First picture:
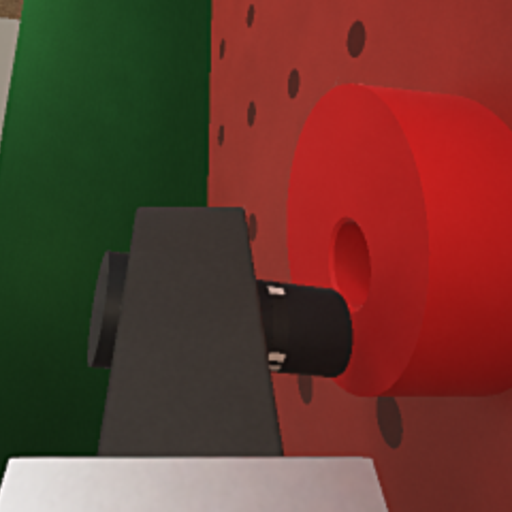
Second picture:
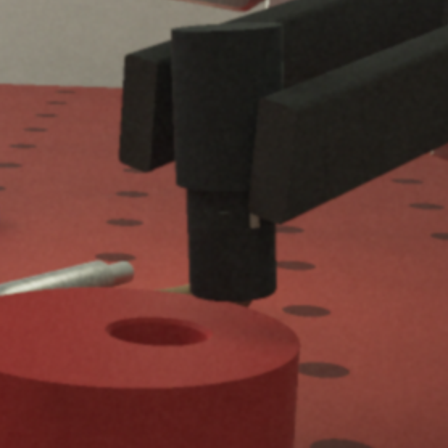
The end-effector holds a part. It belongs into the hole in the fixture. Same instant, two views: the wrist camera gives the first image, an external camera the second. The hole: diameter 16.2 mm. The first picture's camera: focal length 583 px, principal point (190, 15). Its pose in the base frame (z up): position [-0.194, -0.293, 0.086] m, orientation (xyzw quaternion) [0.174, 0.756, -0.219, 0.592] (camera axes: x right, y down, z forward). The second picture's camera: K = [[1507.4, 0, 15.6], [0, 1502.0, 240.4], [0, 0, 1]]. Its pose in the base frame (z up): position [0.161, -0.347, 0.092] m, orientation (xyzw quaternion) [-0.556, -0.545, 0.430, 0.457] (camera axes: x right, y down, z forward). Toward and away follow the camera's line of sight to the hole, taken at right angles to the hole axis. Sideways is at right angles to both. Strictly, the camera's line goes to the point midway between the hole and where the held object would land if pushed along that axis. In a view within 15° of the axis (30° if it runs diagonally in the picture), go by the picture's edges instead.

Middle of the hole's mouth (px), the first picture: (348, 263)
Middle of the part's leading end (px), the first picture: (334, 332)
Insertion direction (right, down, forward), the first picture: [0.97, 0.13, 0.20]
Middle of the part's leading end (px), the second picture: (233, 292)
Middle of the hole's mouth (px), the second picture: (158, 331)
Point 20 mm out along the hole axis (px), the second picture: (163, 213)
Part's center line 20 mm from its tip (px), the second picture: (229, 174)
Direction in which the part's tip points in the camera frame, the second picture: [0.05, 0.98, 0.20]
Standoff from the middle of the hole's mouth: 6 mm
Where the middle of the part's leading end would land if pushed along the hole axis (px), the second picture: (231, 327)
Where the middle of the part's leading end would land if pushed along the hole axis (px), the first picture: (364, 332)

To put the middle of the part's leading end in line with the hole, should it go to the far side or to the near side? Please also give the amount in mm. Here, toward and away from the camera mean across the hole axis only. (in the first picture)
4 mm to the far side

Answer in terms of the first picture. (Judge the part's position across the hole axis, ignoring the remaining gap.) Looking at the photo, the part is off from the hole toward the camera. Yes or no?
Yes

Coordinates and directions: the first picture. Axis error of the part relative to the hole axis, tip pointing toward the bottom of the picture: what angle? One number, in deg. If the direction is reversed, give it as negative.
+4

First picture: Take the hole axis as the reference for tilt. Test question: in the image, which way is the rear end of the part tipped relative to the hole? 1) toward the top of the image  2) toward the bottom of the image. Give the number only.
1
